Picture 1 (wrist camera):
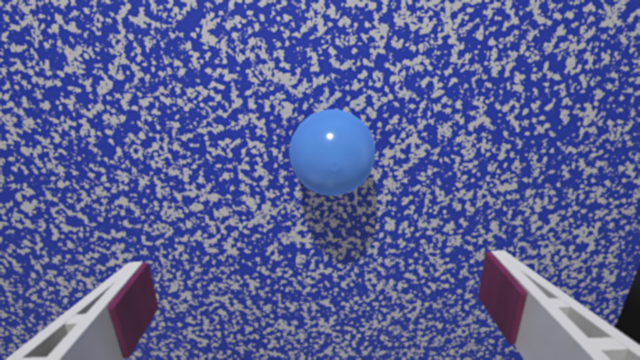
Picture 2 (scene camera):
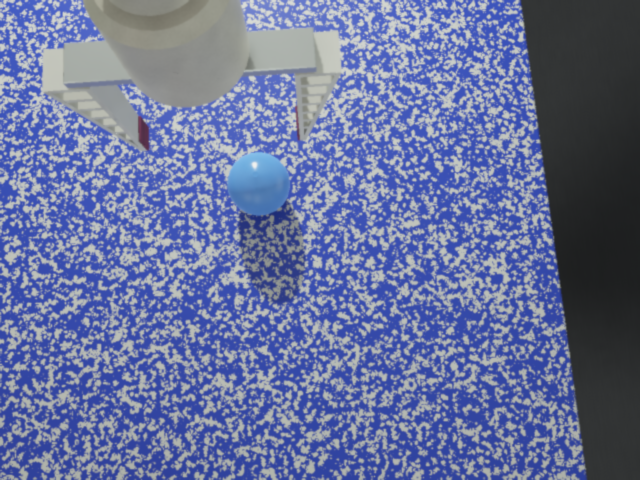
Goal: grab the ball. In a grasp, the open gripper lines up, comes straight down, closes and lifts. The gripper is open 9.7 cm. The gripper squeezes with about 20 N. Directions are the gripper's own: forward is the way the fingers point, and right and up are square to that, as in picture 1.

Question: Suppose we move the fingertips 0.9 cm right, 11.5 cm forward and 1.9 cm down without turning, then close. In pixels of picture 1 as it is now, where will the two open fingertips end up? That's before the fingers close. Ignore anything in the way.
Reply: (253, 192) and (406, 188)

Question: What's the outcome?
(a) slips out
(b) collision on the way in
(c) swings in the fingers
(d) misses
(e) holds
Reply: a

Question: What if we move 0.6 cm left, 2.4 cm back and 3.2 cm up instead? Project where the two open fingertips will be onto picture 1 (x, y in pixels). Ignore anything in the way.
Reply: (36, 229) and (528, 214)

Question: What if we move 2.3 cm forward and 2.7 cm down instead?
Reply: (194, 303) and (442, 295)

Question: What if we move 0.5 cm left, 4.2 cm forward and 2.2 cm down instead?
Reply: (194, 265) and (417, 258)

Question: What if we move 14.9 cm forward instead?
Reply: (246, 148) and (383, 144)
